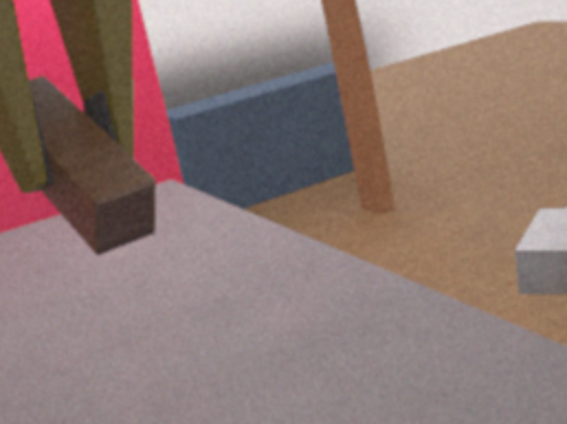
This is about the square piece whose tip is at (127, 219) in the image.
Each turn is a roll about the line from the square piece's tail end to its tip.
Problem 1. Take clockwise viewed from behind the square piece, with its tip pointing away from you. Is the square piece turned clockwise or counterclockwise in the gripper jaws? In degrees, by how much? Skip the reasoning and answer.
clockwise, 10°
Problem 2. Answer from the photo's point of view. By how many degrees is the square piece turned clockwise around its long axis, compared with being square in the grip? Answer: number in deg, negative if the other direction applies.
-10
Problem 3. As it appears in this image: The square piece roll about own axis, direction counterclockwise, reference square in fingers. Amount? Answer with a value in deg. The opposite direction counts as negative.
+10
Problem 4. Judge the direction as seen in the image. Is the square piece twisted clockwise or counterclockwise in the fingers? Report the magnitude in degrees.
counterclockwise, 10°
